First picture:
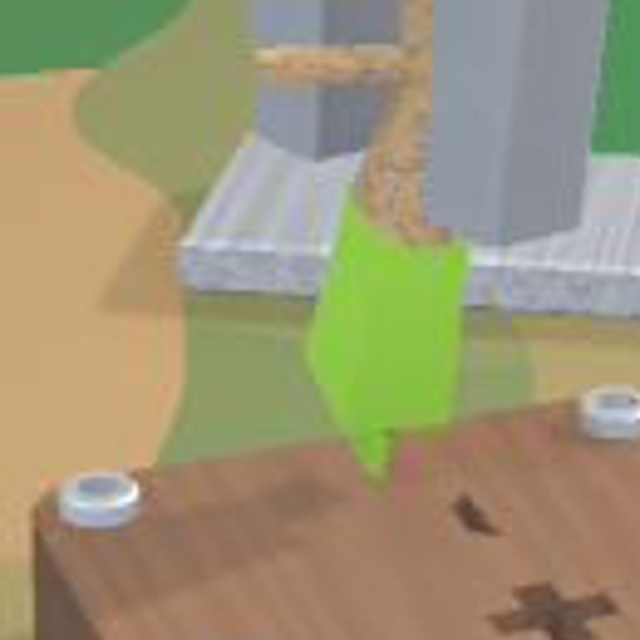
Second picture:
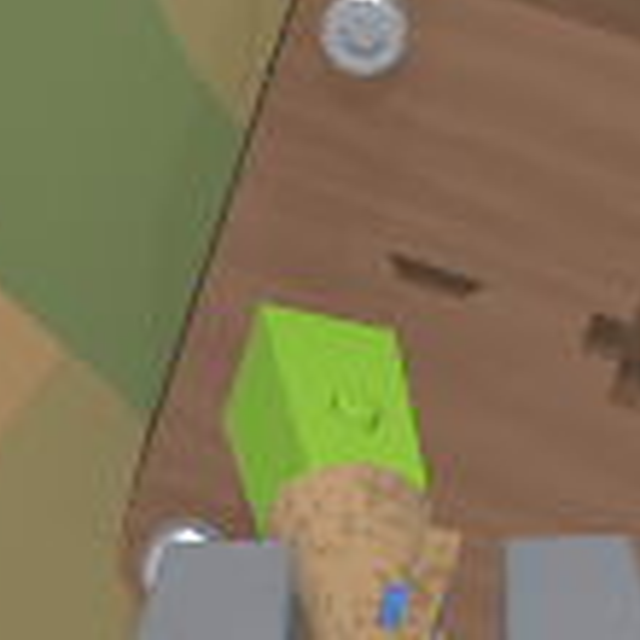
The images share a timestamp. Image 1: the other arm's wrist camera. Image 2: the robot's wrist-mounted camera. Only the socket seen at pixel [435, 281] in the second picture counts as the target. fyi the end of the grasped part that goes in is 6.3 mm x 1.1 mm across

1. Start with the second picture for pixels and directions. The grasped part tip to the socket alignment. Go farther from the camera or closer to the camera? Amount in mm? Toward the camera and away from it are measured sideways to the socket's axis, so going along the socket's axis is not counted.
closer, 4 mm

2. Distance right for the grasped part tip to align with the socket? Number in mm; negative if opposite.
10

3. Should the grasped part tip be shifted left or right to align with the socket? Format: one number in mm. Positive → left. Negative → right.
-10

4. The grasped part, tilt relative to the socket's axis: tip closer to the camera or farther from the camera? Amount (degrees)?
farther, 2°

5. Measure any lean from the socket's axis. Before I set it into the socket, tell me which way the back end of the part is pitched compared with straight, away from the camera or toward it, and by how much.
Toward the camera by 2°

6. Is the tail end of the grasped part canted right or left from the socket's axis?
right

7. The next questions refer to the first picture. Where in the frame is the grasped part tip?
x=362, y=455

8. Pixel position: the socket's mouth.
x=470, y=515

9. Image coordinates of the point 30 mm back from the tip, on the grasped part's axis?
x=421, y=143

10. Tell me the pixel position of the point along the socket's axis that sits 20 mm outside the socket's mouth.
x=471, y=281

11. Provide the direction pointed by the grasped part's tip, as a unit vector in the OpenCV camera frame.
[-0.16, 0.88, 0.44]

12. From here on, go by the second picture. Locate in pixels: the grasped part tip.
x=294, y=326

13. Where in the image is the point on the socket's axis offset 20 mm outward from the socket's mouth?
x=427, y=445

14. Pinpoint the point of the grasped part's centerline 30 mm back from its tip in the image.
x=367, y=588

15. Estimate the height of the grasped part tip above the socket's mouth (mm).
2 mm

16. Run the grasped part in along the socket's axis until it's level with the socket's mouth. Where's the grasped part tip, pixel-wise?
x=297, y=312

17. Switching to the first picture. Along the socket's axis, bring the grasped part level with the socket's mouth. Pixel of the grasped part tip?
x=362, y=476
